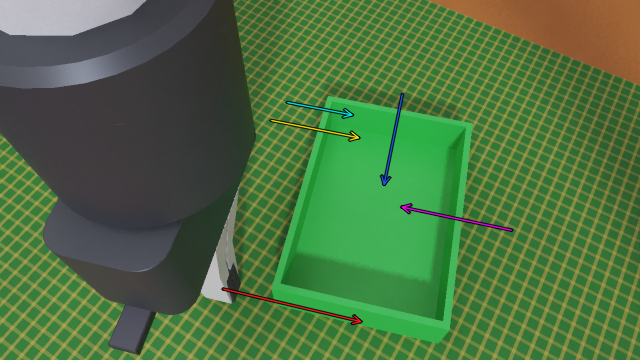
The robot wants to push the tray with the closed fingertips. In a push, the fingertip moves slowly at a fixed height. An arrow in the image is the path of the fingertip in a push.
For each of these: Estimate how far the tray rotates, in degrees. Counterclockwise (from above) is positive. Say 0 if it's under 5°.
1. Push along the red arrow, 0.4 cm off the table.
31
